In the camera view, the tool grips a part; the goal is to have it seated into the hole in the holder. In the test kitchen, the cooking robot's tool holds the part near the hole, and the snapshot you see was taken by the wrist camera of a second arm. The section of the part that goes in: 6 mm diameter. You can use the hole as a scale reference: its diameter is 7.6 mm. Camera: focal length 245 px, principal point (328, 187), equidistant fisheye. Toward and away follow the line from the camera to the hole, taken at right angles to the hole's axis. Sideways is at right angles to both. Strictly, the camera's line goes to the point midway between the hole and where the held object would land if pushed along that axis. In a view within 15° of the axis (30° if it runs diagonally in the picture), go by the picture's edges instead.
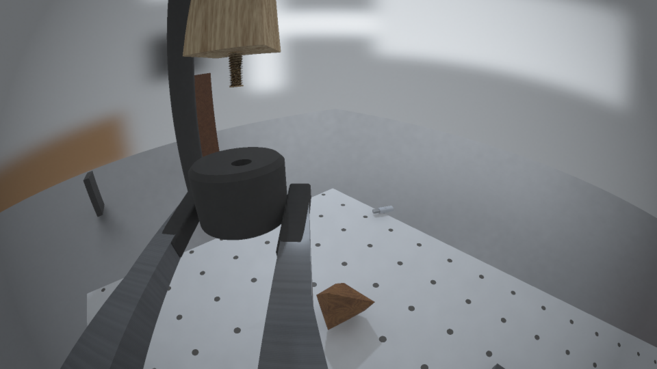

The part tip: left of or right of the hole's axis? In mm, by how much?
right, 1 mm

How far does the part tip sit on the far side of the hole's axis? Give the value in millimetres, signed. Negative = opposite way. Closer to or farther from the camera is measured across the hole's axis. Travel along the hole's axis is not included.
+15

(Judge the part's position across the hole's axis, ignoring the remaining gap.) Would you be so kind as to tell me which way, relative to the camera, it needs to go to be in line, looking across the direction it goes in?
Toward the camera

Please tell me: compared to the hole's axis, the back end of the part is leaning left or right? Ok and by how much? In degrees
right, 0.6°

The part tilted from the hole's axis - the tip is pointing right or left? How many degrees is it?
left, 0.6°
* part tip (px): (236, 86)
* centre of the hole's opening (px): (241, 162)
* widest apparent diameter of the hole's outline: 21 px
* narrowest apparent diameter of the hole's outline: 6 px
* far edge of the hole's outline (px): (241, 159)
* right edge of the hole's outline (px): (251, 161)
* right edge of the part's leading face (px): (243, 86)
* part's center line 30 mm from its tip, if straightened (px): (235, 13)
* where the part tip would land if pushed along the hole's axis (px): (241, 151)
